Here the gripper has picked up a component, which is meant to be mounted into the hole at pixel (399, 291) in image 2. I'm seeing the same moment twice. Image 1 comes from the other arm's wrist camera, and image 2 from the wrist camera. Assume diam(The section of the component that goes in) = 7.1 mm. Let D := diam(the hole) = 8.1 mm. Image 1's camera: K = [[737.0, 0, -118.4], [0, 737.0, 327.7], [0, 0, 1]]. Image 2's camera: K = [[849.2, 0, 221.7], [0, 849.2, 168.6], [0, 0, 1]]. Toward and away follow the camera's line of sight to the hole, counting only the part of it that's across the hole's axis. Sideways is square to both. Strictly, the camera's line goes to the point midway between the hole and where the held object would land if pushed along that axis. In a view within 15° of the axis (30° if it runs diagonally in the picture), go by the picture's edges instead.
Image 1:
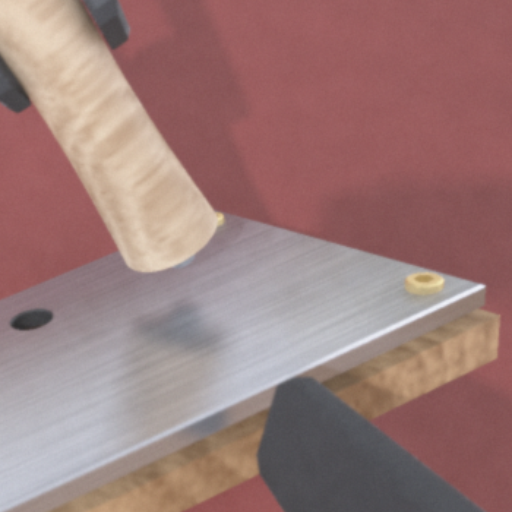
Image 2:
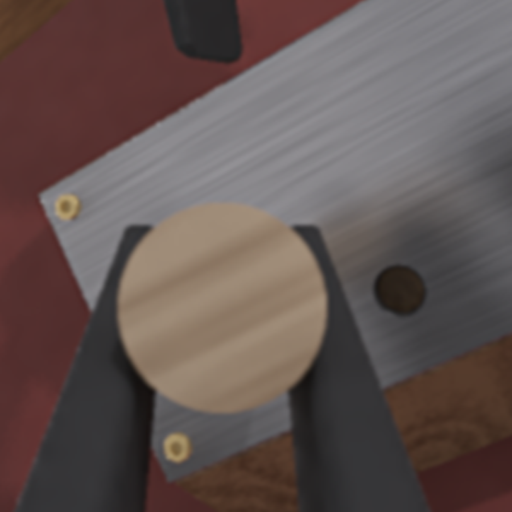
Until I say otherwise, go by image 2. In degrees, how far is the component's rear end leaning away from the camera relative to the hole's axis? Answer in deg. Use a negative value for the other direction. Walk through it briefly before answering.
If it were straight, the component would be seen about 22° from end-on
It's seen about 0° from end-on
Its rear end leans 22 - 0 = 22° closer to the camera, so its tip points farther from the camera
Answer: -22

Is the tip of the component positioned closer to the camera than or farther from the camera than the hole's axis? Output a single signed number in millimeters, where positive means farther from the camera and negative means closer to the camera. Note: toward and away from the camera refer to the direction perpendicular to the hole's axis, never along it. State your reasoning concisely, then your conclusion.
Image 2: tip at [222, 303], hole at [399, 291]
Image 1: tip at [182, 259], hole at [31, 319]
Let g be the gap along the axis, d the offset away from image 2's camera, and s the offset downward in image 2
s ≈ -12.7 mm
In image 2 it looks 24.1 mm out along the axis: 0.19 g + 0.96 d + 0.22 s = 24.1
In image 1 it looks 4.7 mm out along the axis: 0.89 g + 0.19 d + 0.41 s = 4.7
Solving: g = 5.4 mm, d = 27.0 mm
Answer: 27.0
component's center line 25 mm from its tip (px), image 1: [120, 158]
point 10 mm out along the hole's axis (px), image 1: [21, 274]
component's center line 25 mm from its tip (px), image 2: [222, 304]
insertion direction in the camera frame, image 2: [0.34, 0.01, 0.94]
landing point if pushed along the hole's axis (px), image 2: [232, 299]
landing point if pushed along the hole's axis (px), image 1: [185, 284]
